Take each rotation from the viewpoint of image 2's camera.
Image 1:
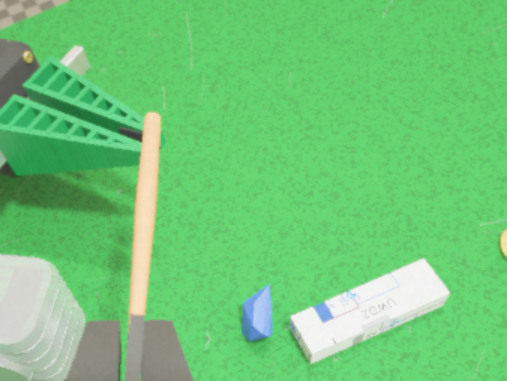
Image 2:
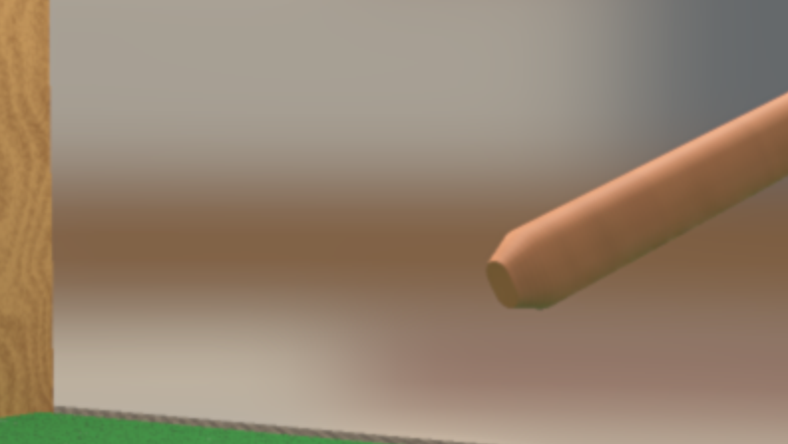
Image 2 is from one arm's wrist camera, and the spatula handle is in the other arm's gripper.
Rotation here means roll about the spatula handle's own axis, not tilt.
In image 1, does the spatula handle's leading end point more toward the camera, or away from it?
Away
